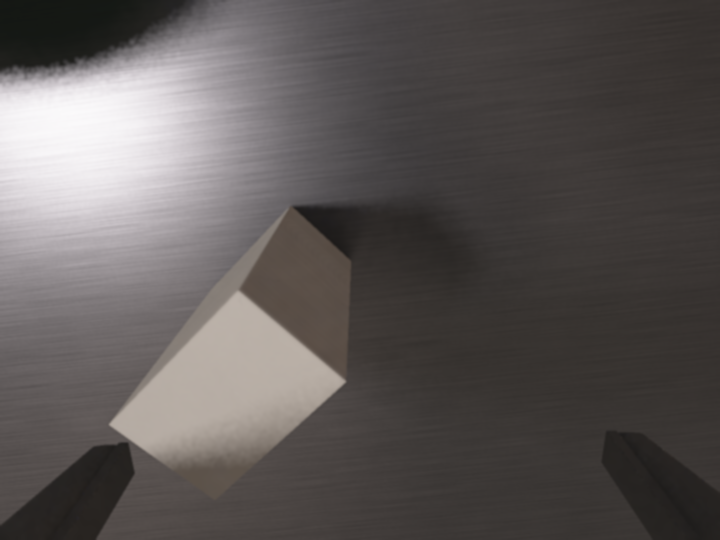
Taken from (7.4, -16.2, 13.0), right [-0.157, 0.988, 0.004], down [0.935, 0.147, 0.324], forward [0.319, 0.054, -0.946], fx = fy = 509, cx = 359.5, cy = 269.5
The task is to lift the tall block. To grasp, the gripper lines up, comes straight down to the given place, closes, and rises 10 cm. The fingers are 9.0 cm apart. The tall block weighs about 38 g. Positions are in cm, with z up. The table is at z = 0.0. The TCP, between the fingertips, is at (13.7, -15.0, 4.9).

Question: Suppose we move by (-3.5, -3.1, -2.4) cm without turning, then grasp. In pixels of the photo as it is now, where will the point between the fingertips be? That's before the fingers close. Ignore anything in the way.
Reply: (249, 222)

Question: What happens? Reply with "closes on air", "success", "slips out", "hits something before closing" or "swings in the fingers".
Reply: slips out
